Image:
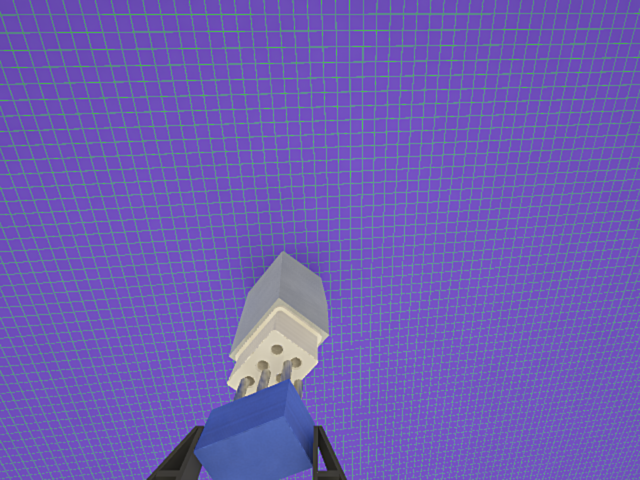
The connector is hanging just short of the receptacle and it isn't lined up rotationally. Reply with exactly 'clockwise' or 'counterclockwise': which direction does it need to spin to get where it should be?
counterclockwise
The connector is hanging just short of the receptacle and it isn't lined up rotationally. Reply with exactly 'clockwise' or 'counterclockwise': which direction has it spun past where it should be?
clockwise
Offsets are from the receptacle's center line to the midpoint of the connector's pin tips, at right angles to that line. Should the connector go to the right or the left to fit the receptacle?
It should go to the left.
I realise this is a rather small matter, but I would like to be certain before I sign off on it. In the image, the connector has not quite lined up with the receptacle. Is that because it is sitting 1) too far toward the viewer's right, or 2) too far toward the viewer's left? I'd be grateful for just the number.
1
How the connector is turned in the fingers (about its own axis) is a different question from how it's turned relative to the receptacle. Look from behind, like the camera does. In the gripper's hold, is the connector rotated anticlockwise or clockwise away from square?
It's rotated anticlockwise by 25 degrees.
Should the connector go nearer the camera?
Yes
